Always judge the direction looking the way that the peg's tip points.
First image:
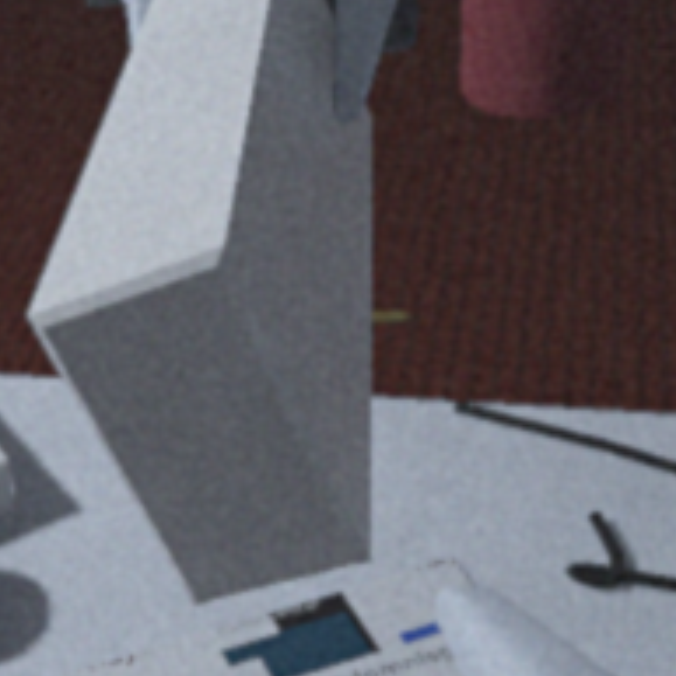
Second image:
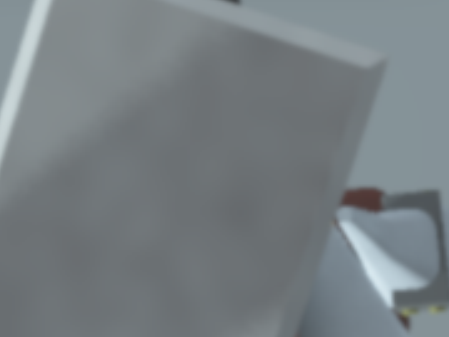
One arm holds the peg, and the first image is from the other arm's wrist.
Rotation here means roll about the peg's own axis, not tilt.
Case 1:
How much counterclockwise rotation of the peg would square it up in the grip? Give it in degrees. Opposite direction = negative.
19
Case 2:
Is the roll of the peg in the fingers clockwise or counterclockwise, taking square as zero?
clockwise
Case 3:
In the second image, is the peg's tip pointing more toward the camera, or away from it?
away
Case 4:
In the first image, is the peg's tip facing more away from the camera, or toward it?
toward
